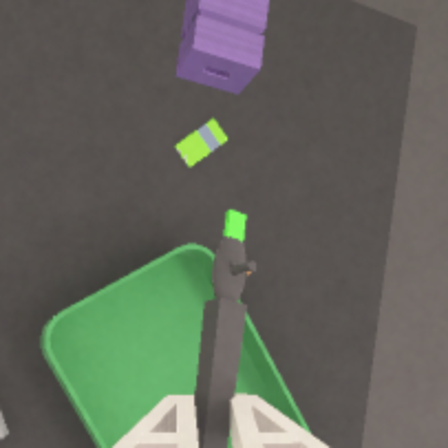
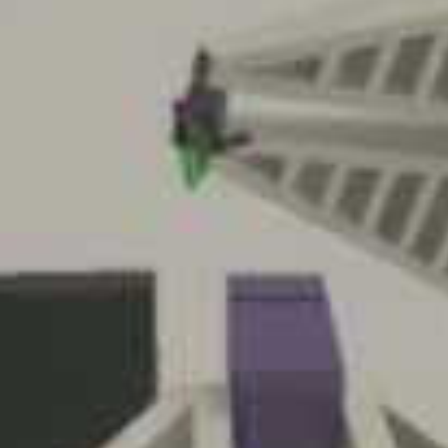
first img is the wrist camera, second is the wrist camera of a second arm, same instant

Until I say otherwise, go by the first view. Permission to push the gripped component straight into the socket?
Not yet. Swing the gripped component's rear end 4 deg to the far side, pivoting on its tip. Roll it 13 deg counterclockwise, as seen from its rear end. Shift the gripped component 7 mm left and 12 mm to the near side. Then push it straight in.
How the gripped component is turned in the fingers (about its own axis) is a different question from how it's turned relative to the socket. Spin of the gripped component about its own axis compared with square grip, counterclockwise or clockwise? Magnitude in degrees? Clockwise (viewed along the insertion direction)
Can't tell exactly from this view: probably between 55 deg clockwise and 24 deg clockwise. A closer look or another angle would help.
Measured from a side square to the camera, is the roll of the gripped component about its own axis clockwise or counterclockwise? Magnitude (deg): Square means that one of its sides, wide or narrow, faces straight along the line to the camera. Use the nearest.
Unclear from this view: somewhere between 69 deg clockwise and 22 deg clockwise. I'd look again from closer, or from another side.
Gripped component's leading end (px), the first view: (236, 213)
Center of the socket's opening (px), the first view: (216, 72)
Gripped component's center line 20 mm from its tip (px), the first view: (224, 314)
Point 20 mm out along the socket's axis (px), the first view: (202, 180)
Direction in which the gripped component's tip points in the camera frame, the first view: [0.13, -0.97, 0.19]
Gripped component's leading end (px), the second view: (188, 175)
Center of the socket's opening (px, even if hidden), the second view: (273, 327)
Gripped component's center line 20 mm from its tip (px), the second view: (199, 132)
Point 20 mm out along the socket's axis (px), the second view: (264, 258)
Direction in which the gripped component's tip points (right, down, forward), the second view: [-0.06, 0.32, -0.95]
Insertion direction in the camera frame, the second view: [0.00, 0.34, -0.94]
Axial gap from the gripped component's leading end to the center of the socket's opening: 21 mm
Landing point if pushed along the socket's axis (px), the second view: (186, 237)
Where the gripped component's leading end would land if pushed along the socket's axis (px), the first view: (249, 109)
